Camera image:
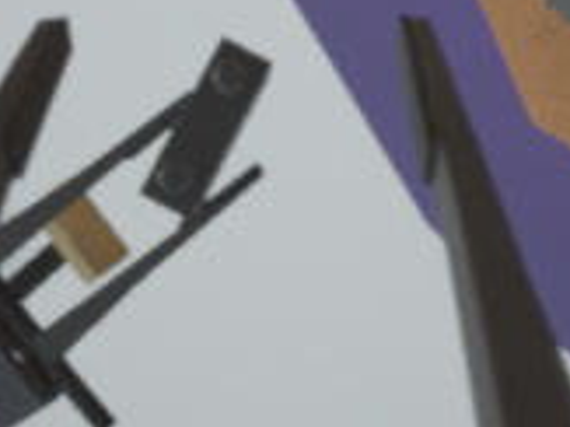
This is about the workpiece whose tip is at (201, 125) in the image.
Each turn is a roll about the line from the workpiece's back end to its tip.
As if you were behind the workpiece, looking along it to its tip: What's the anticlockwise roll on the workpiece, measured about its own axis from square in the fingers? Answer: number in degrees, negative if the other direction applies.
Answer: -24
